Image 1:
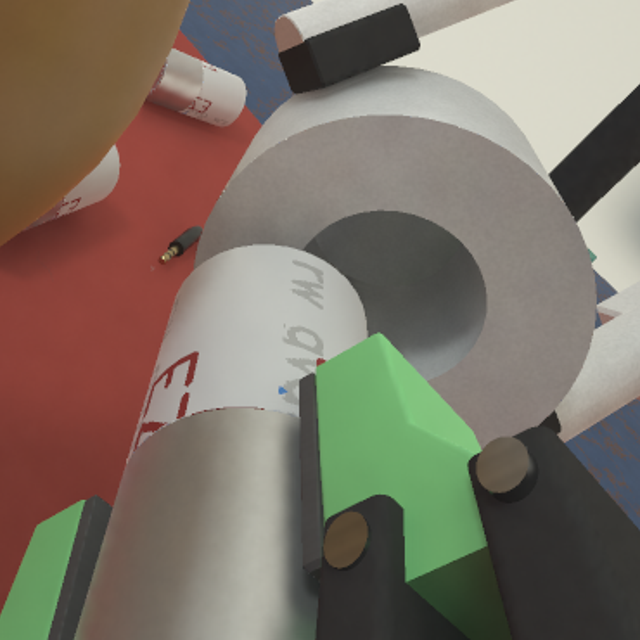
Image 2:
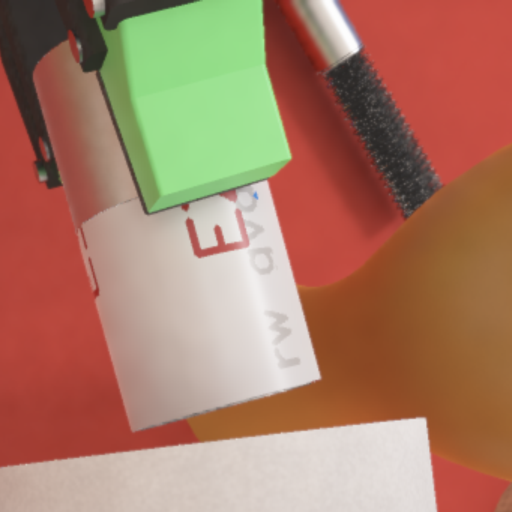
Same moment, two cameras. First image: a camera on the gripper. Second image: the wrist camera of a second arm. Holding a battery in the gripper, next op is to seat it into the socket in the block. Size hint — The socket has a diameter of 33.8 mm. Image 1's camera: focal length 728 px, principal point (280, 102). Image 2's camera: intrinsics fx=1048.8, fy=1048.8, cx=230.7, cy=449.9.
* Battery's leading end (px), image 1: (268, 326)
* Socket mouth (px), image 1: (386, 301)
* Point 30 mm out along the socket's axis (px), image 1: (384, 418)
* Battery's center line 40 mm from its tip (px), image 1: (245, 550)
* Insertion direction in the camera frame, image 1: [0.14, -0.26, 0.96]
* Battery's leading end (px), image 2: (226, 407)
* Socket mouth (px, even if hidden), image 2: (200, 444)
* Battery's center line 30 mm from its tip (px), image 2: (179, 234)
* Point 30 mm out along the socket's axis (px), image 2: (177, 246)
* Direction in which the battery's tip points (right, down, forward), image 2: [0.27, 0.96, 0.04]
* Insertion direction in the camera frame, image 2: [0.12, 0.99, 0.00]
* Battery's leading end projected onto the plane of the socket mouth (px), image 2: (230, 442)
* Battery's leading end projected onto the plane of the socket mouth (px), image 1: (273, 307)

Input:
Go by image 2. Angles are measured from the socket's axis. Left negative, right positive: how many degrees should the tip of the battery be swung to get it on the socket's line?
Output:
-9°

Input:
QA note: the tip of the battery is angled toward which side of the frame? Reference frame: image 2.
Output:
Right

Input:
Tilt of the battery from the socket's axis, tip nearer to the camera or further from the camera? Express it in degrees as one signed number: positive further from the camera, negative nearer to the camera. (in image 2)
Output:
2

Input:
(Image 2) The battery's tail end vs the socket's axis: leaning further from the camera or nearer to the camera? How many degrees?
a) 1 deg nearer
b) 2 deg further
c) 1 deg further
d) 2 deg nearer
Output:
d

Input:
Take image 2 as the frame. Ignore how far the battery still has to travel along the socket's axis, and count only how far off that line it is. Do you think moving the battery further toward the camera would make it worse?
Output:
No

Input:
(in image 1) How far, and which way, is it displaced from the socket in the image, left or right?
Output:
19 mm left

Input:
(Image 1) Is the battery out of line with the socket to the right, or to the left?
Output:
left

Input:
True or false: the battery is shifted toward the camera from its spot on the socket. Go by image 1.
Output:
False
